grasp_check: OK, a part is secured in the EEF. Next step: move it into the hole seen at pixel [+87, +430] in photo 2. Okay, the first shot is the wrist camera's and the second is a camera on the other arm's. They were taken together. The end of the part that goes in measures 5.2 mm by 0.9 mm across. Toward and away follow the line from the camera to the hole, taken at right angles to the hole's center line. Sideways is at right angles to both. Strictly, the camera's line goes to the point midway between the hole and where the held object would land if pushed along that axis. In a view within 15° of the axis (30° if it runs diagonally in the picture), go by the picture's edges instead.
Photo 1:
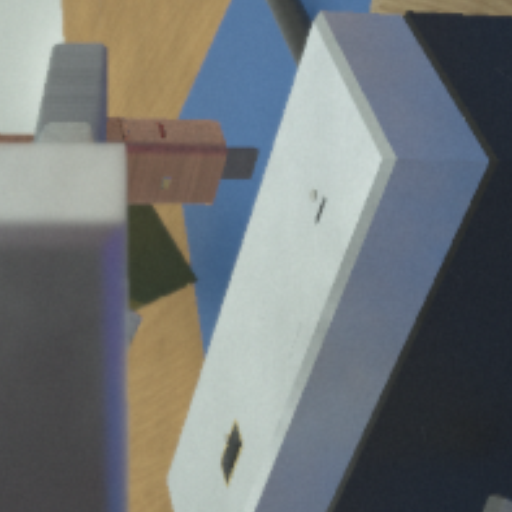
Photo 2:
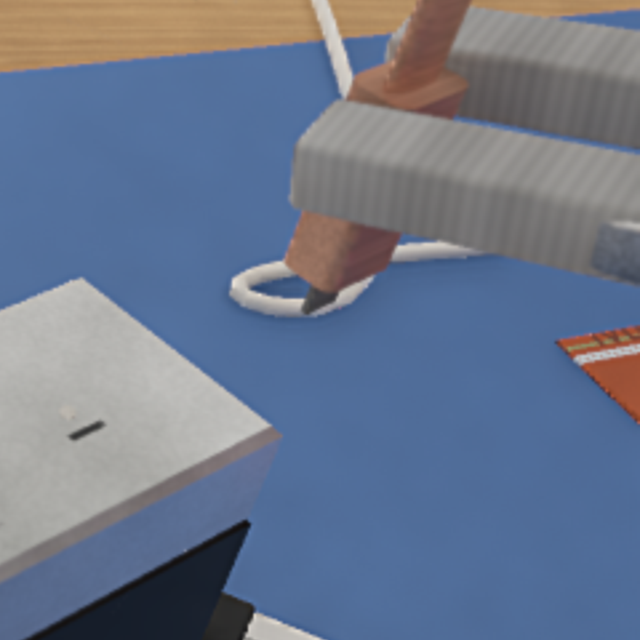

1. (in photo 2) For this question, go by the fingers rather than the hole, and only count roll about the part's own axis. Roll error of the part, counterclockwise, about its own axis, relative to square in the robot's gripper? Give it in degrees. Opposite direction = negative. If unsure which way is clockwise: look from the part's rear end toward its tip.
-17
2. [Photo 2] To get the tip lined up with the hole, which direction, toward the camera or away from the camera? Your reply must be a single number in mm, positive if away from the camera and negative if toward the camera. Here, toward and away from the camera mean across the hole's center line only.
-10
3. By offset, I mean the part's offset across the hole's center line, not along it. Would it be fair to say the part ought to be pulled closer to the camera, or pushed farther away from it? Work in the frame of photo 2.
pulled
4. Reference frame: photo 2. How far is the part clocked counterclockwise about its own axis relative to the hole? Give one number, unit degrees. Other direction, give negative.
0
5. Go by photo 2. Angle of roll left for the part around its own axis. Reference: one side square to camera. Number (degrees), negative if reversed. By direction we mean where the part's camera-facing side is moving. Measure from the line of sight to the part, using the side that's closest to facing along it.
28
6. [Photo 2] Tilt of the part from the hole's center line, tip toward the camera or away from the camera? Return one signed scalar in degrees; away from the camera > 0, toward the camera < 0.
0
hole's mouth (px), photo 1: (320, 210)
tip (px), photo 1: (254, 163)
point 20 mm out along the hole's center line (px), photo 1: (195, 208)
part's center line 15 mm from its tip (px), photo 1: (146, 161)
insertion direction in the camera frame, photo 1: [0.98, 0.04, 0.19]
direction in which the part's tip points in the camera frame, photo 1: [0.98, 0.03, 0.19]
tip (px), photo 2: (317, 306)
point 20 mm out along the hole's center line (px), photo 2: (128, 290)
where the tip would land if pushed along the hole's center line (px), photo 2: (266, 430)
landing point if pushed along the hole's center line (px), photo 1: (380, 166)
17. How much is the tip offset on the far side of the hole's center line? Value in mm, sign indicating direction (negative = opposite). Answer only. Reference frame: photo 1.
-21
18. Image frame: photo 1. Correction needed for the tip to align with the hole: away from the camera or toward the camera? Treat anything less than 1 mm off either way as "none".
away
